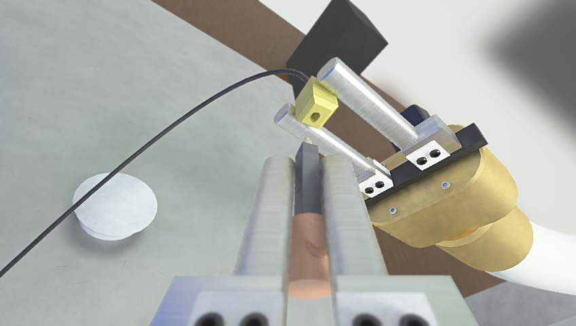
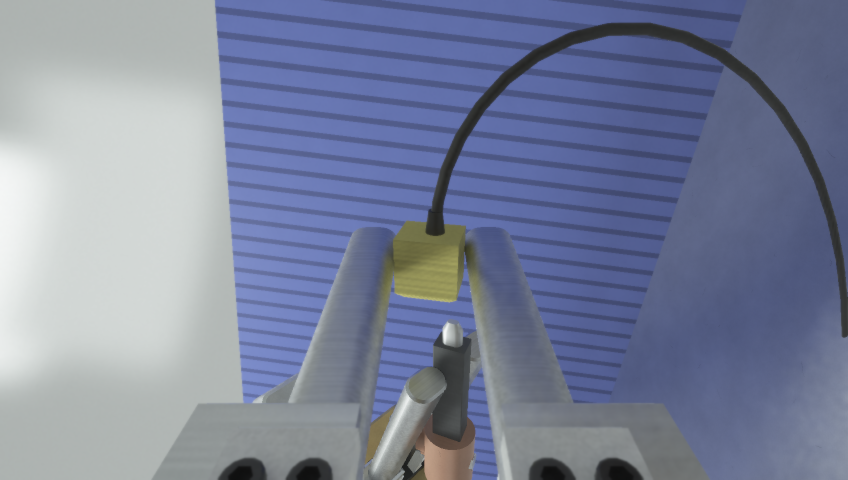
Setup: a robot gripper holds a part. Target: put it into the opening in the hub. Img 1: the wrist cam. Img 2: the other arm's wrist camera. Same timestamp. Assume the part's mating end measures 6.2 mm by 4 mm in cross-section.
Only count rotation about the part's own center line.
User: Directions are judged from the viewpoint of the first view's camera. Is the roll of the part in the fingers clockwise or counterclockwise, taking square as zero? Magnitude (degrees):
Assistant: 21° clockwise
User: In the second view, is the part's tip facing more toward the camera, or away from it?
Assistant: toward
